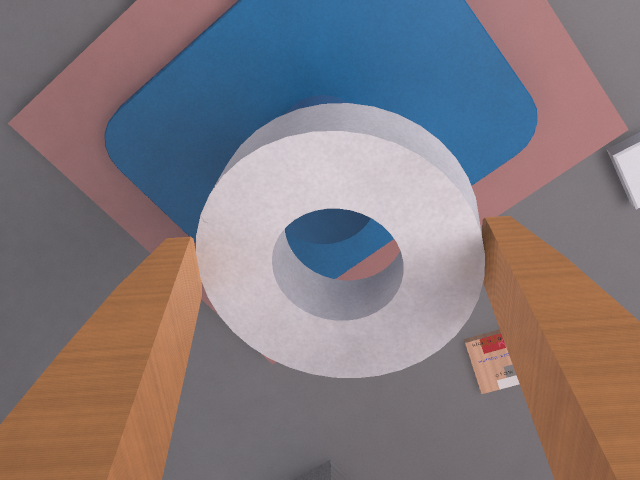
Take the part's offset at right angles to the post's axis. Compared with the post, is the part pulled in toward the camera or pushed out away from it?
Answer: Pushed out

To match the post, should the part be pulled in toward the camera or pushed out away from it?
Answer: Pulled in

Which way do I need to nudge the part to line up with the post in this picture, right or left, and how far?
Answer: Left, 4.1 mm

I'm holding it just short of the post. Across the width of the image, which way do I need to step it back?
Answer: To the left.

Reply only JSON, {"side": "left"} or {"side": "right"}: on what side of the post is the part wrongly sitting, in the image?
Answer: {"side": "right"}

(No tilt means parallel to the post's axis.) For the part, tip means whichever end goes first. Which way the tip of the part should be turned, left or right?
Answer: It should be turned to the left.

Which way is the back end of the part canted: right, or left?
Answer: It's canted left.

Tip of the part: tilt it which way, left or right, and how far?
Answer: 7.3° to the left
